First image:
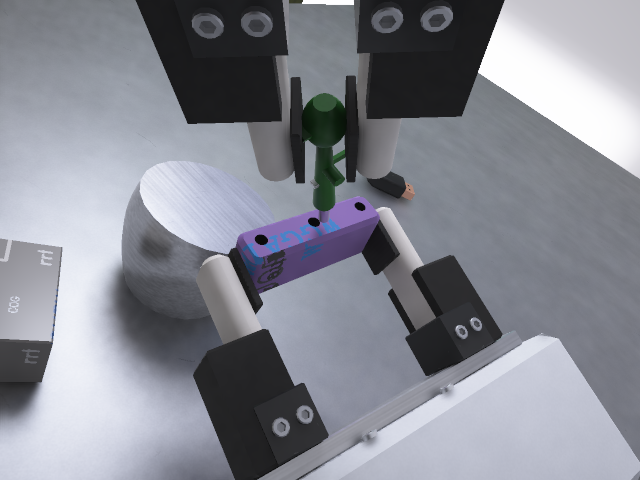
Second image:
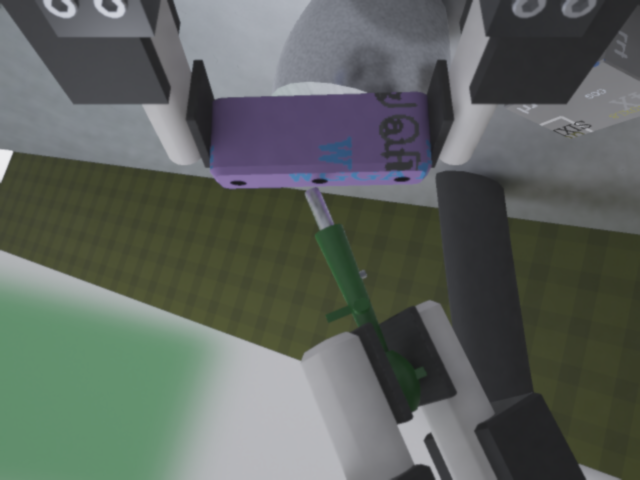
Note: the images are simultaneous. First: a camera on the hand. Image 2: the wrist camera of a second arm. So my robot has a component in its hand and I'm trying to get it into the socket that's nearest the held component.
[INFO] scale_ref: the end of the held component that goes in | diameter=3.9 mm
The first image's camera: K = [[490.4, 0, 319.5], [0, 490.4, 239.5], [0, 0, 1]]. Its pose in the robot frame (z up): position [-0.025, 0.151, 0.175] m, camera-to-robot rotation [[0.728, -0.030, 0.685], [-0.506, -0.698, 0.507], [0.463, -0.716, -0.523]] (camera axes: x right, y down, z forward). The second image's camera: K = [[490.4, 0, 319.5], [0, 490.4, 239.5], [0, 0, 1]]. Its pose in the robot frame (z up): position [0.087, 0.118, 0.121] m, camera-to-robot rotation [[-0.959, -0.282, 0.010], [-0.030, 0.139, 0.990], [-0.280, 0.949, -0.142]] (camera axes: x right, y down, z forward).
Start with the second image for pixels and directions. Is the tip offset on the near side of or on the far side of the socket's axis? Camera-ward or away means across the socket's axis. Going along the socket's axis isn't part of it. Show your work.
The second image: tip at [311, 190], socket at [319, 181]
The first image: tip at [323, 218], socket at [314, 222]
Let g be the gap along the axis, d the offset away from the second image's camera, and s the offset to the right in the second image
s ≈ -2.1 mm
In the second image it looks 2.5 mm out along the axis: 0.95 g + 0.33 d = 2.5
In the first image it looks 2.7 mm across the axis (right is positive): -0.74 d - 0.68 s = 2.7
Solving: g = 3.2 mm, d = -1.7 mm
Answer: near side
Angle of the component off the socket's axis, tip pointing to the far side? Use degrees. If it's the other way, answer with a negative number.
5
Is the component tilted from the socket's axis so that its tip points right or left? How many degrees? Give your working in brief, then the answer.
Tip at [311, 190]
30 mm back along its center line: [356, 296]
If it were straight, that would be at [312, 306]
The difference has a component of 44.0 px right
At about 4.05 px/mm, that's 44.0 / 4.05 = 10.9 mm
Its rear end leans asin(10.9 / 30) = 21° that way, so its tip points left
Answer: 21 degrees left
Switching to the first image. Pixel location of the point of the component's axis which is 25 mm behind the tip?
[324, 179]
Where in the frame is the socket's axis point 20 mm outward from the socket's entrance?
[330, 181]
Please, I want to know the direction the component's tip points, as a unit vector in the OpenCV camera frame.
[0.00, 0.43, 0.90]
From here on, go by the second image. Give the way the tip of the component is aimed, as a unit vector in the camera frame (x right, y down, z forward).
[-0.37, -0.89, 0.27]
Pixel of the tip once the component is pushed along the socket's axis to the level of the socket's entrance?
[311, 179]
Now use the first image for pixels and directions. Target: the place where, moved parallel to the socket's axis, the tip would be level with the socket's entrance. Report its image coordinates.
[321, 224]
